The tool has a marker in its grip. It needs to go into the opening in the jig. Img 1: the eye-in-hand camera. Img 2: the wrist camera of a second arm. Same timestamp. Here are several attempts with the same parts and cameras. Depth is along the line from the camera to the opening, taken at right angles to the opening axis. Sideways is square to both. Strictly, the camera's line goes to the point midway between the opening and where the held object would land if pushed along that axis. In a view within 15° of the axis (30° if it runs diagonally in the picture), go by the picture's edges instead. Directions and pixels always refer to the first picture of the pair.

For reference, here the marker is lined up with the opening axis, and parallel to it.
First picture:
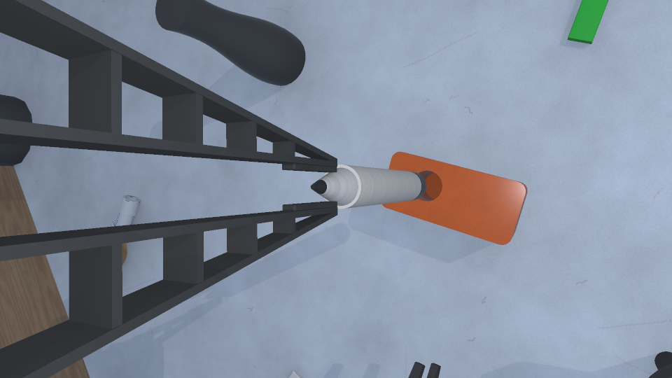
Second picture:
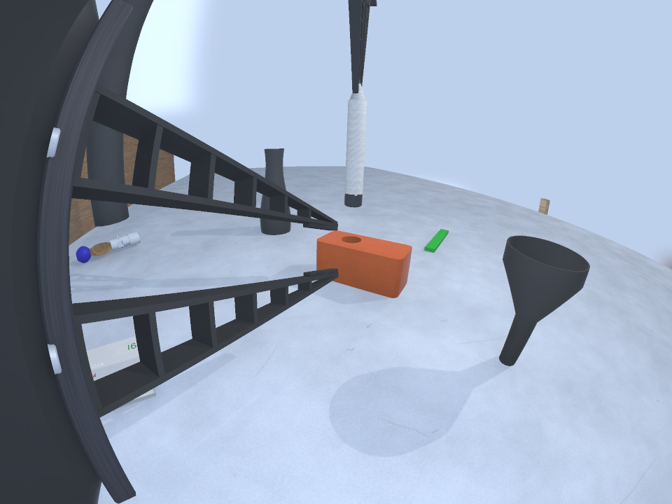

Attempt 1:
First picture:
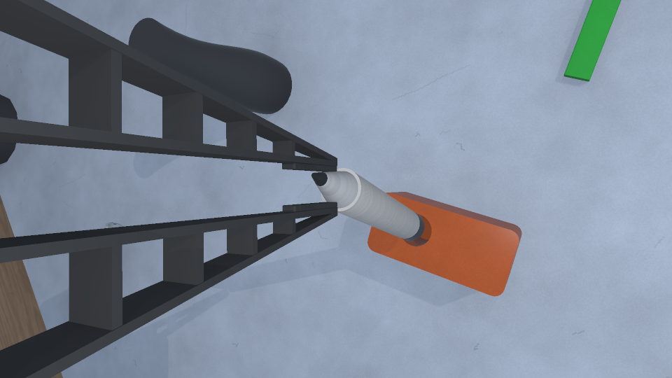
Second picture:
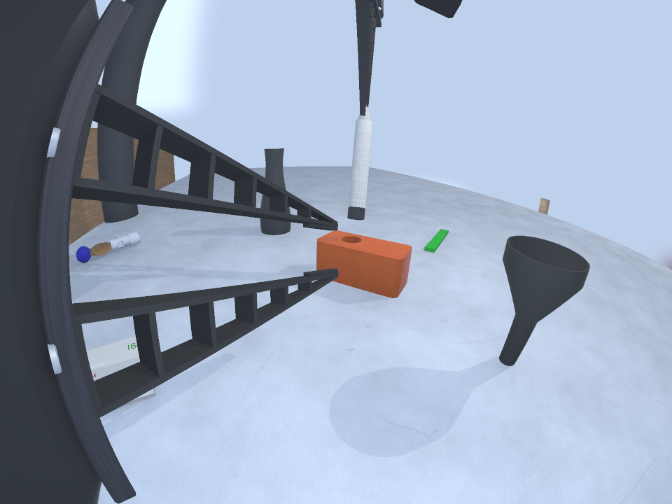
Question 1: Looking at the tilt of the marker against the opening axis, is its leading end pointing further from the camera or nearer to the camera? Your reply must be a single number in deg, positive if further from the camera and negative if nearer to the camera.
+5
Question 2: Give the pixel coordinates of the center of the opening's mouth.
[415, 230]
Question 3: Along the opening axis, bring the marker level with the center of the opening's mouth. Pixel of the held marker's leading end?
[419, 223]
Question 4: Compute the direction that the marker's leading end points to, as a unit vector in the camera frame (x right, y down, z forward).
[0.42, 0.24, 0.88]

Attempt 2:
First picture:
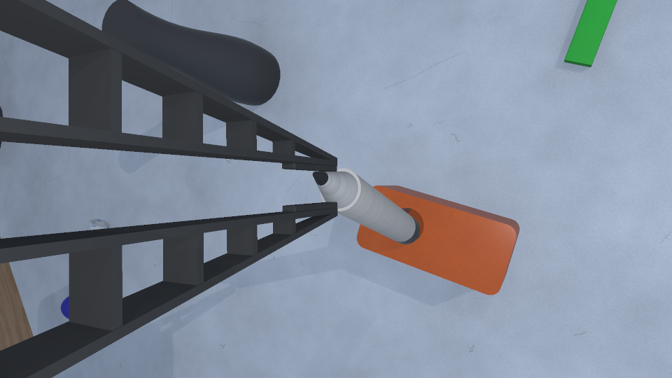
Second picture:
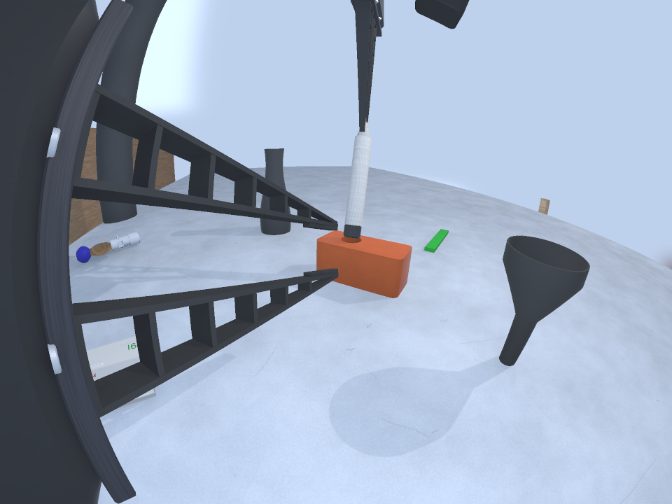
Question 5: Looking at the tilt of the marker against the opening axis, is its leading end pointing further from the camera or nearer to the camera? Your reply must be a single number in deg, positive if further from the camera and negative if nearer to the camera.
+7
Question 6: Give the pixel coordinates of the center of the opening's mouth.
[406, 225]
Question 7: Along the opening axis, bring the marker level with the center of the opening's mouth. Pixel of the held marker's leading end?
[407, 229]
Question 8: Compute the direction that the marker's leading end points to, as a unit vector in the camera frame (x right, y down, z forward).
[0.40, 0.26, 0.88]

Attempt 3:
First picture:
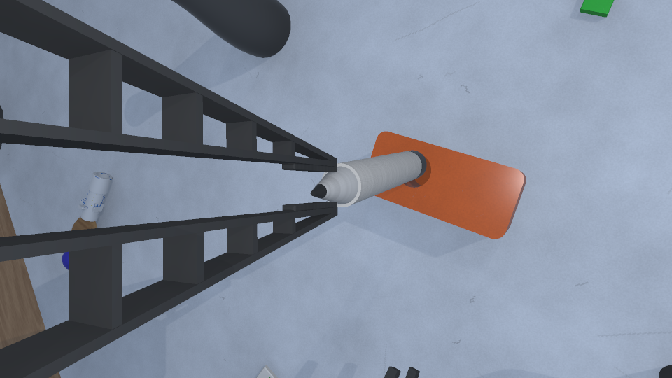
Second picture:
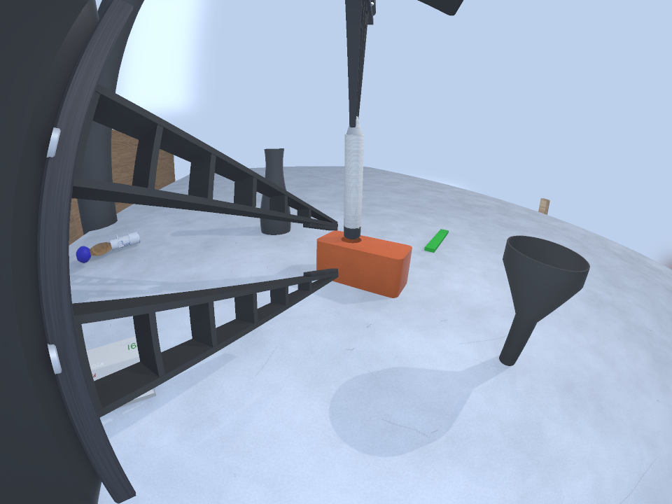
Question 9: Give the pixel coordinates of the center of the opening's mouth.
[414, 170]
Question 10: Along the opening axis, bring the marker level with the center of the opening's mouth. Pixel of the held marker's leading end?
[414, 164]
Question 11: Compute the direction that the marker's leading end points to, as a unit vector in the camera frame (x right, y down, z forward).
[0.44, -0.12, 0.89]

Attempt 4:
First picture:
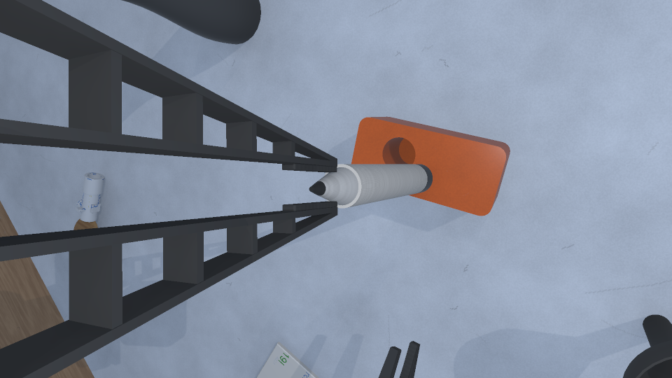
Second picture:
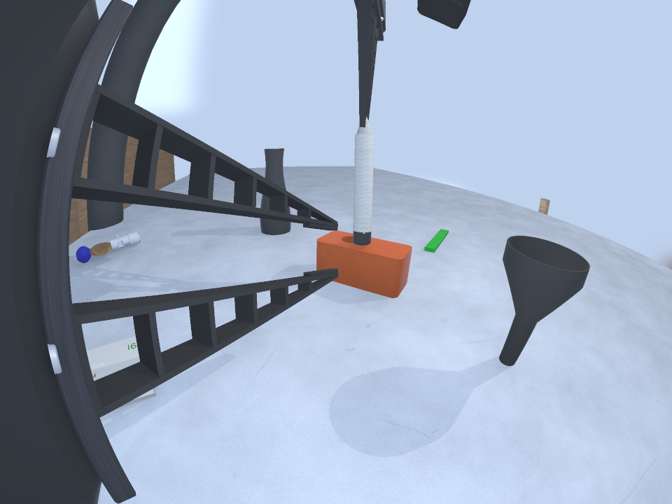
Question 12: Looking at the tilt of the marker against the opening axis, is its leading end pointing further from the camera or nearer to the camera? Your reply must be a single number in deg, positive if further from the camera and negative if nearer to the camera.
0
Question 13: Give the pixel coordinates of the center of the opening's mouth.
[398, 154]
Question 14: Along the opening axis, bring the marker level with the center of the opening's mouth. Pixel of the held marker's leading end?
[420, 177]
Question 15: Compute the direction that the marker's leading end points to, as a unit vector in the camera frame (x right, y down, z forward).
[0.47, -0.04, 0.88]

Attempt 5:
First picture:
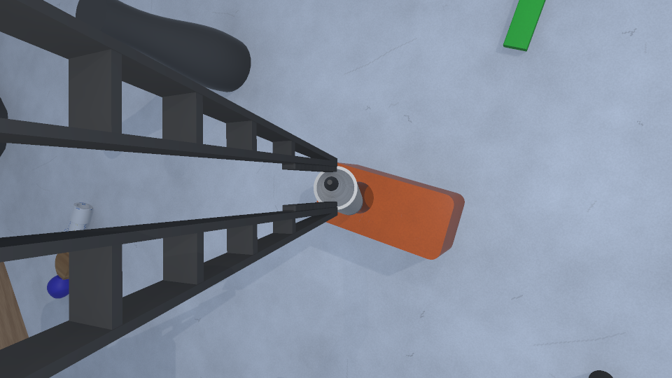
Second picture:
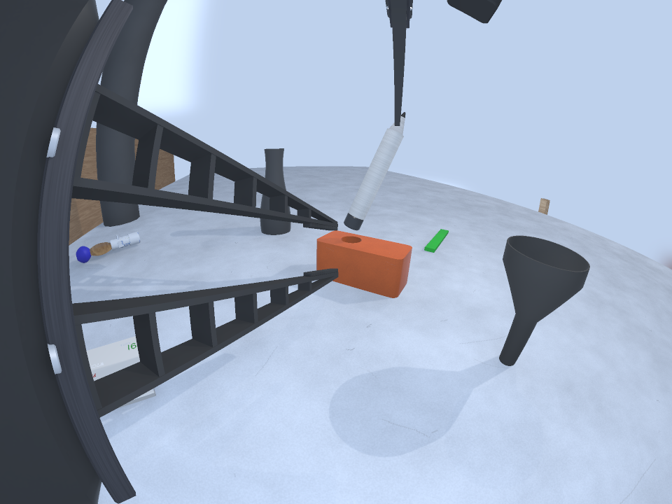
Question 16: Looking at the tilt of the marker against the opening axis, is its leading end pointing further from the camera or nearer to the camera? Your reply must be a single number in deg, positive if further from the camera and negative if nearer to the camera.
+22
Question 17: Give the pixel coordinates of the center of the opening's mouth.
[358, 197]
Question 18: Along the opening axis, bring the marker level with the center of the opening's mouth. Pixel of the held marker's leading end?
[357, 200]
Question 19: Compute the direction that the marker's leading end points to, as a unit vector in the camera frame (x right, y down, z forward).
[0.08, 0.10, 0.99]
